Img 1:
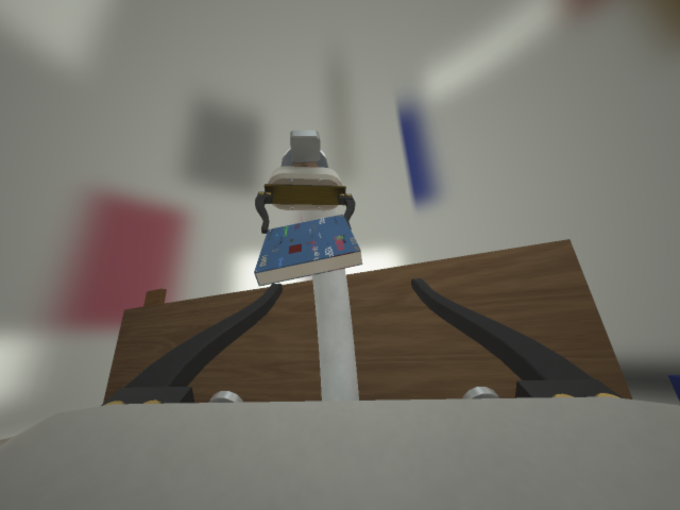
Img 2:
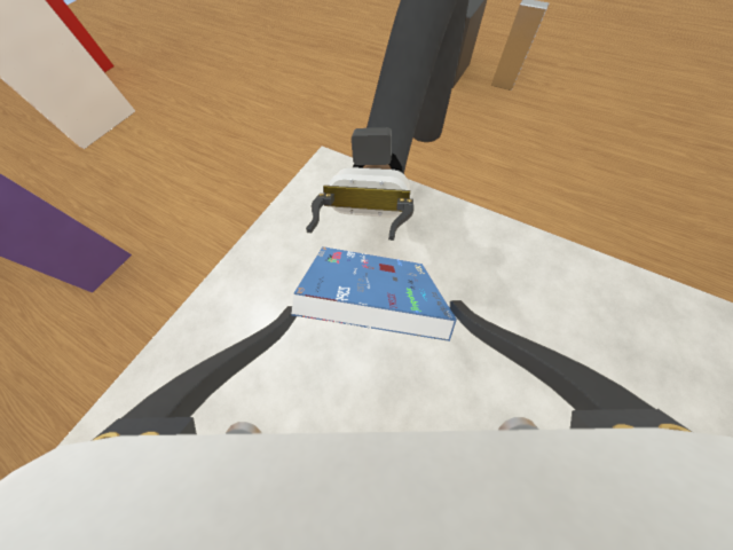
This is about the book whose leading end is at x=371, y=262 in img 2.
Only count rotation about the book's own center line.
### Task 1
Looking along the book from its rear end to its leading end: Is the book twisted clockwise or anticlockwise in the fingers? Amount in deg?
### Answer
Clockwise, 13°
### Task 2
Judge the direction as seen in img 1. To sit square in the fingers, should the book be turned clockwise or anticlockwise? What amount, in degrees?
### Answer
Clockwise, 13°
